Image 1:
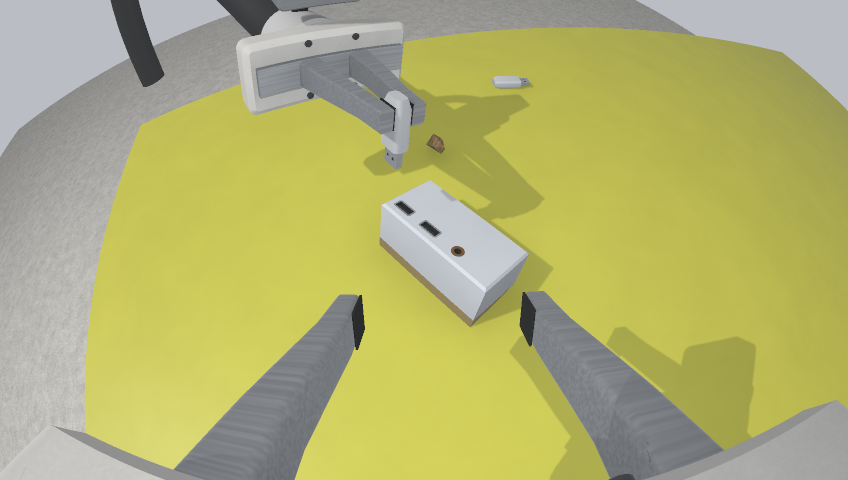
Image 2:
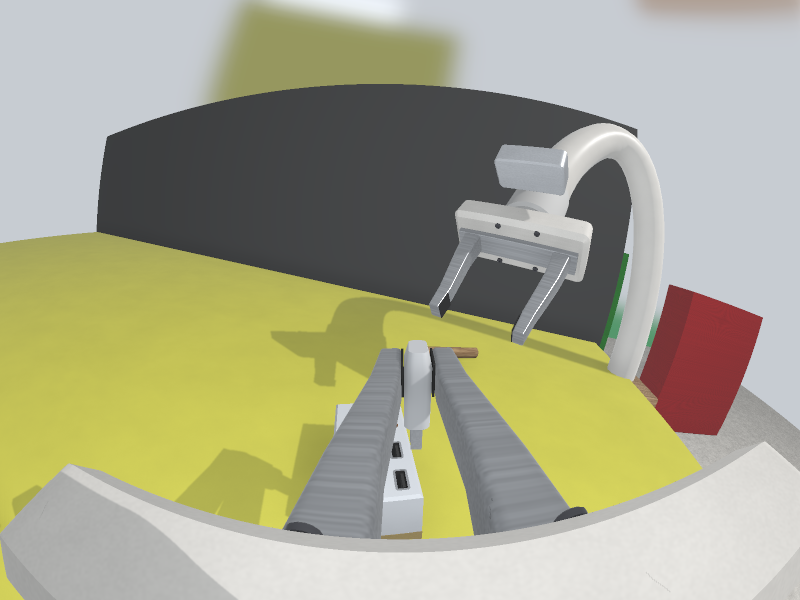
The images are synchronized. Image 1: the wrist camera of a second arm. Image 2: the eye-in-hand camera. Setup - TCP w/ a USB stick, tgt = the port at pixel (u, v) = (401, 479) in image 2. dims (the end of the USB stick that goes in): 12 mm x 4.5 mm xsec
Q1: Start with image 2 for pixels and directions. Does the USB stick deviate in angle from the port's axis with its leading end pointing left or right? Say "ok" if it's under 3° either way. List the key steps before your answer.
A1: Leading end at x=415, y=440
30 mm back along its center line: x=417, y=378
If it were straight, that would be at x=416, y=378
The difference has a component of 1.2 px right
At about 2.71 px/mm, that's 1.2 / 2.71 = 0.4 mm
Its tail end leans asin(0.4 / 30) = 1° that way, so its leading end points left
Answer: ok
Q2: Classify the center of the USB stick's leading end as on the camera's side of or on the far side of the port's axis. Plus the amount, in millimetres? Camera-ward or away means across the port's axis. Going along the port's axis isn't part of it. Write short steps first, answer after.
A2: Image 2: leading end at x=415, y=440, port at x=401, y=479
Image 1: leading end at x=393, y=163, port at x=404, y=208
Let g be the gap along the axis, d the offset away from image 2's camera, and s the offset to the right in image 2
s ≈ 6.5 mm
In image 2 it looks 16.3 mm out along the axis: 0.68 g + 0.74 d - 0.02 s = 16.3
In image 1 it looks 24.8 mm out along the axis: 0.74 g - 0.53 d - 0.41 s = 24.8
Solving: g = 32.0 mm, d = -7.2 mm
Answer: Camera's side, 7.2 mm
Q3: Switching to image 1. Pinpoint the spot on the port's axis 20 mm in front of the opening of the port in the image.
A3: x=407, y=183
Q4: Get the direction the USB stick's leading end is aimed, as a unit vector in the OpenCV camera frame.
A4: [-0.11, 0.67, 0.74]
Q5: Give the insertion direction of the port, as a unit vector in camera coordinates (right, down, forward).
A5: [-0.11, 0.67, 0.73]
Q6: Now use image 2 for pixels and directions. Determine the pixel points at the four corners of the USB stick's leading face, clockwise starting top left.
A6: x=409, y=431, x=420, y=431, x=421, y=449, x=410, y=450
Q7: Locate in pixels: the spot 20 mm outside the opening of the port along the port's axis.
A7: x=400, y=450
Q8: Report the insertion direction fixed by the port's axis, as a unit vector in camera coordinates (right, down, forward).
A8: [0.02, 0.97, 0.26]
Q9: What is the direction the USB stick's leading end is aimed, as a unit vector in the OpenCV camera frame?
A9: [0.00, 0.97, 0.25]
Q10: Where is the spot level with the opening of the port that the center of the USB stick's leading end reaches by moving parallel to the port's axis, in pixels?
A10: x=414, y=489
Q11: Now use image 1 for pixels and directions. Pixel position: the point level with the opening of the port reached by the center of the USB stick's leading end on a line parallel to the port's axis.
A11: x=390, y=204
